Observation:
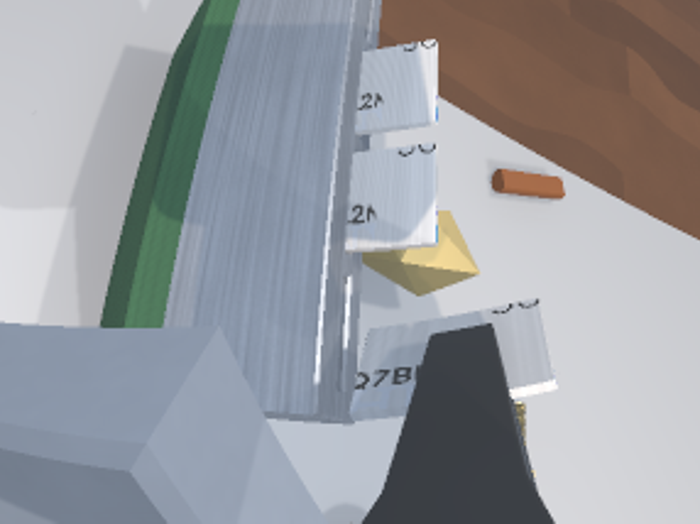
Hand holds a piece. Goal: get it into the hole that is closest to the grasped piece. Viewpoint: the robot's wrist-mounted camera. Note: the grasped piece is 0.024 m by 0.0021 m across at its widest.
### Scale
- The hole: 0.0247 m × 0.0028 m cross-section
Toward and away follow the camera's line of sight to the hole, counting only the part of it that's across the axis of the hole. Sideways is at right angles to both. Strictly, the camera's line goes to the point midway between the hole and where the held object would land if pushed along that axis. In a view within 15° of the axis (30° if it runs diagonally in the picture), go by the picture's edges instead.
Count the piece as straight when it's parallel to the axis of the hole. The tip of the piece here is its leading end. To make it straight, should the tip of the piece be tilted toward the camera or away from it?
The tip should be tilted 5° away from the camera.
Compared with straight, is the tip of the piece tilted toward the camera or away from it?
The tip is tilted 5° toward the camera.
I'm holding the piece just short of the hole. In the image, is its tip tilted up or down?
Down
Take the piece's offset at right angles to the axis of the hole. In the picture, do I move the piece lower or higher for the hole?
Move it higher in the picture.
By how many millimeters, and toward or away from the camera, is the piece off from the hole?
14.9 mm toward the camera.
